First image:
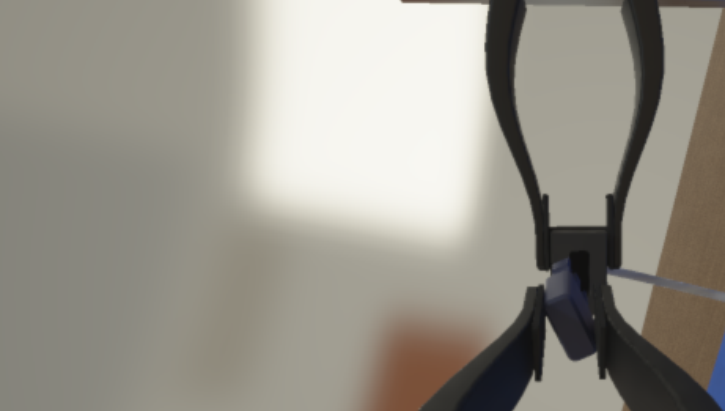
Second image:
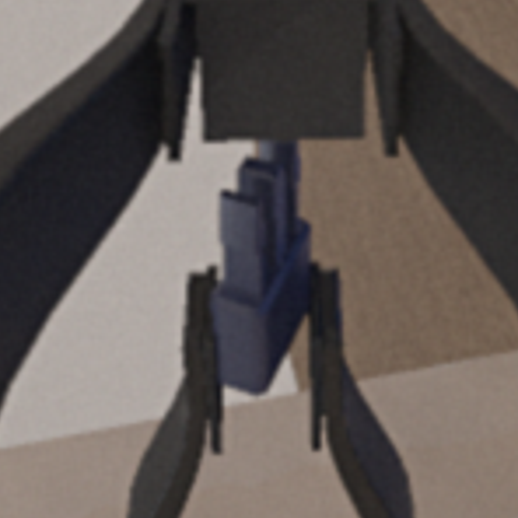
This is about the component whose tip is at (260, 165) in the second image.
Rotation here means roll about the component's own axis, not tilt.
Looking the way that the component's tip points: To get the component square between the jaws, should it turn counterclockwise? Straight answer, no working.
no

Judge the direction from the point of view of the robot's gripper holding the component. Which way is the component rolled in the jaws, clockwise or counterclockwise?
counterclockwise

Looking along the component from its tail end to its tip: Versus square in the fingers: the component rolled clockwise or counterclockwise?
counterclockwise
